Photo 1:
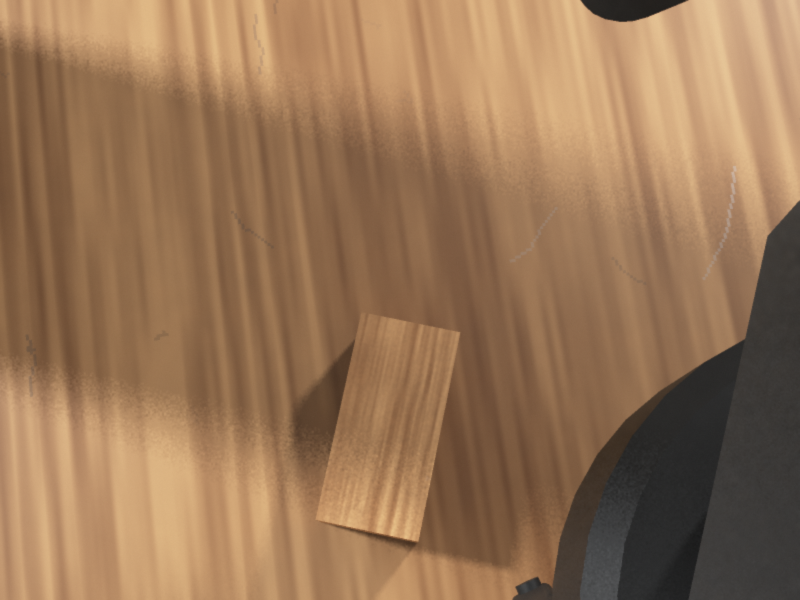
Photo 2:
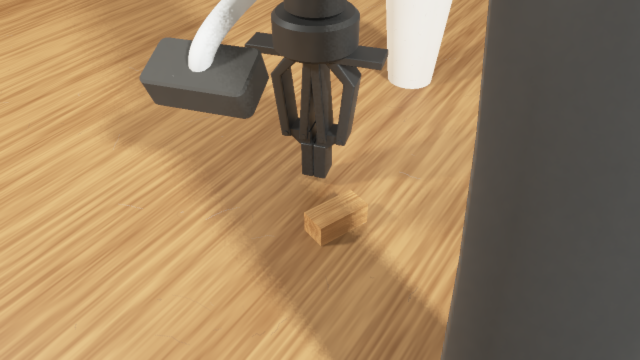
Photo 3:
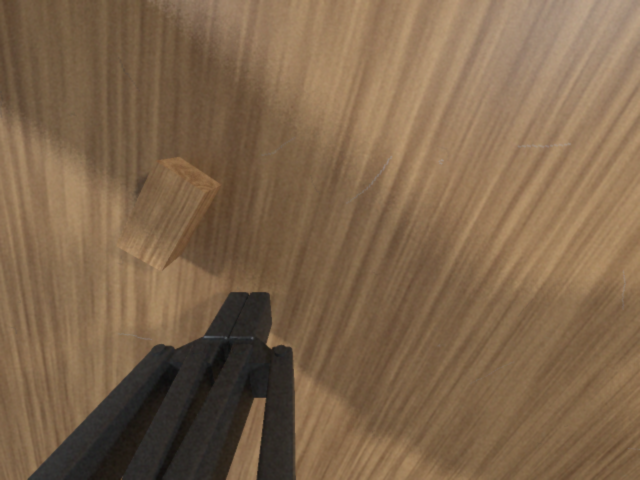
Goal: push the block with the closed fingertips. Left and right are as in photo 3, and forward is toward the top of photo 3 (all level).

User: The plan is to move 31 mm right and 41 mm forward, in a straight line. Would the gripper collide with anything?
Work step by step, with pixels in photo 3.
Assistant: Path of the gripper's tip: (251, 308) to (308, 235)
Height above the table: 10 mm to 10 mm
Nothing is in the way.
Answer: No
